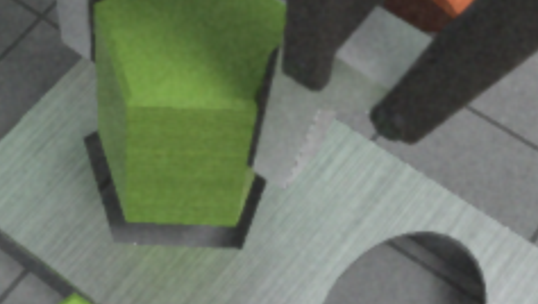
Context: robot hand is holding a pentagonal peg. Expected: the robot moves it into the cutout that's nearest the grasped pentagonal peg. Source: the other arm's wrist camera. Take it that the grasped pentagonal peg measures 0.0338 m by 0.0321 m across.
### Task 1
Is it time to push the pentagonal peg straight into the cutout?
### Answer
Yes. It's lined up and straight, so slide it straight in.
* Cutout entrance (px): (180, 169)
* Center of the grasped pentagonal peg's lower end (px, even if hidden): (182, 161)
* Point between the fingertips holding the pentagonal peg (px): (187, 93)
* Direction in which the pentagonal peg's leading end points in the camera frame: [0.02, 0.46, 0.89]
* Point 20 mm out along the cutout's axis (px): (185, 115)
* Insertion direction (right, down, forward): [0.01, 0.46, 0.89]
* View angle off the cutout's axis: 30°
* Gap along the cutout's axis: 1.8 mm
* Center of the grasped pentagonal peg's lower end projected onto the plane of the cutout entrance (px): (181, 166)
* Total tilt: 0°
